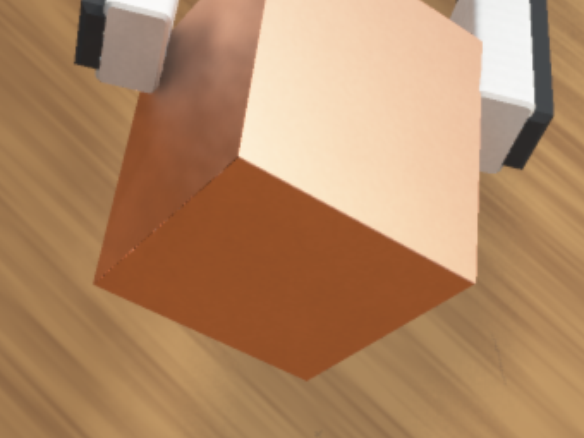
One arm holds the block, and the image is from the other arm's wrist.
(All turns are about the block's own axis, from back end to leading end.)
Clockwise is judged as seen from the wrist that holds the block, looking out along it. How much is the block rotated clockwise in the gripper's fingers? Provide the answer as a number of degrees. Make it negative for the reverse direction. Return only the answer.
-23
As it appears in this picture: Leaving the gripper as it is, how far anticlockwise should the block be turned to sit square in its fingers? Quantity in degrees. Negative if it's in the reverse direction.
23
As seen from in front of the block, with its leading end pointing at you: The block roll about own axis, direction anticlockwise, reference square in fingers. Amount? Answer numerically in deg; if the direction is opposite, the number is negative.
-23
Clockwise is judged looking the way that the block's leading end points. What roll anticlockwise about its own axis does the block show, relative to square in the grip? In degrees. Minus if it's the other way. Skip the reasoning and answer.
23
